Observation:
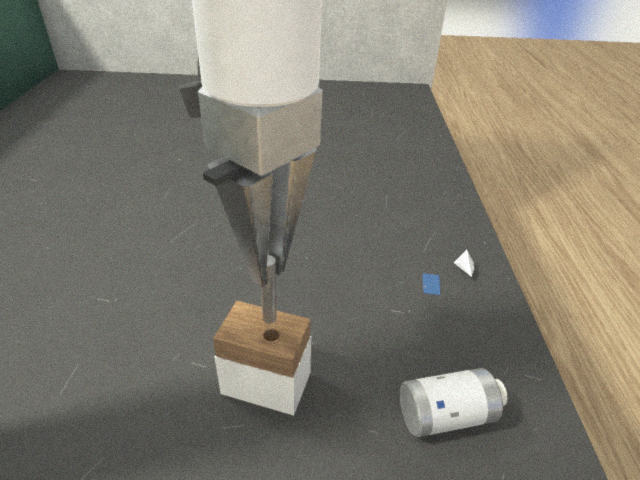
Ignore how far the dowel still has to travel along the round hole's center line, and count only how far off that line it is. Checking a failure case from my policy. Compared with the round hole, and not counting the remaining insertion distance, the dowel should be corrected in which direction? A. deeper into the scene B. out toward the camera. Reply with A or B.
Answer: B
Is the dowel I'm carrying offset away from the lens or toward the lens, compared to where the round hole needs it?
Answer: It's offset away from the lens.
